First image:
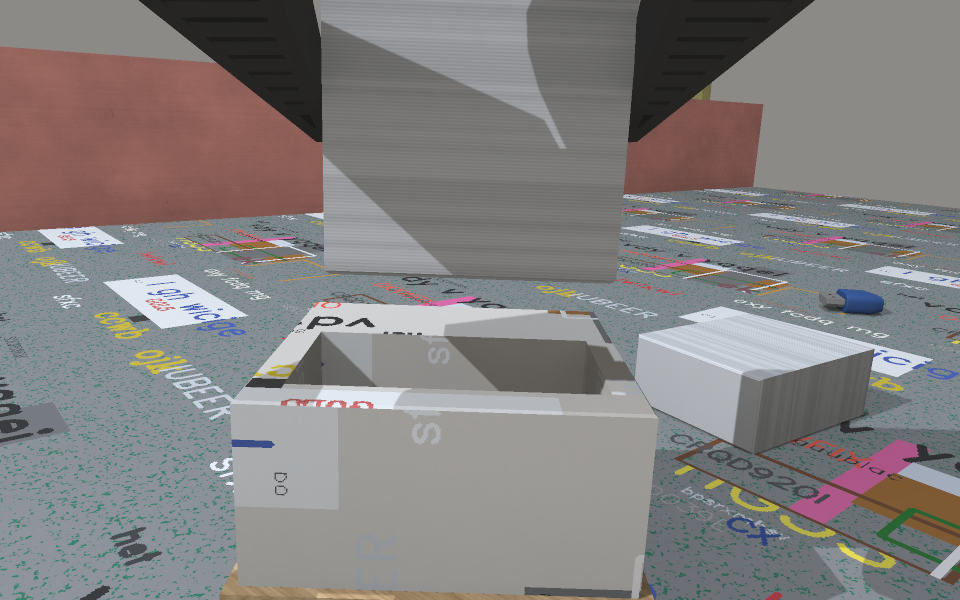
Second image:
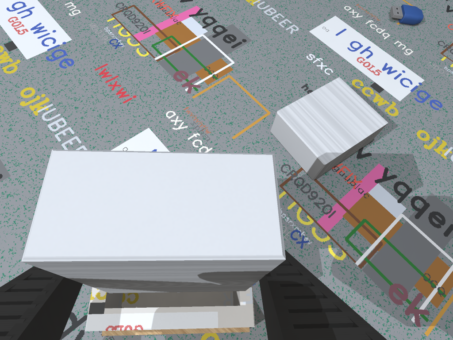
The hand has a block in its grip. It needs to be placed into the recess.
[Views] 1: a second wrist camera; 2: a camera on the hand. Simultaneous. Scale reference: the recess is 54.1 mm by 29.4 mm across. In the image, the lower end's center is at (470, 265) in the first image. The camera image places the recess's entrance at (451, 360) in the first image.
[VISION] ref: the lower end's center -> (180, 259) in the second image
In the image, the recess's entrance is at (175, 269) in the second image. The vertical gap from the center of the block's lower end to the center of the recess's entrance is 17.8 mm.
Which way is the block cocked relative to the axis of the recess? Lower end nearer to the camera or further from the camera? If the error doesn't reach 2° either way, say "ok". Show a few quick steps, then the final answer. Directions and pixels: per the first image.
If it were straight, the block would be seen about 78° from end-on
It's seen about 78° from end-on
Its top leans 78 - 78 = 0°
Final answer: ok
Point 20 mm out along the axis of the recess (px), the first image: (454, 253)
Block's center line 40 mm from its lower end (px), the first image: (479, 30)
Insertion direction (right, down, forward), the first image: [-0.04, 0.97, 0.23]
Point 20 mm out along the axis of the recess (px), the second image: (171, 260)
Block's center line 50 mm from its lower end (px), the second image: (167, 217)
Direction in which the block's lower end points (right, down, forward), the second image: [-0.08, 0.45, 0.89]
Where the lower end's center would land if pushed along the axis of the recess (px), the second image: (182, 267)
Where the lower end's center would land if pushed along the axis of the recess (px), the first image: (467, 359)
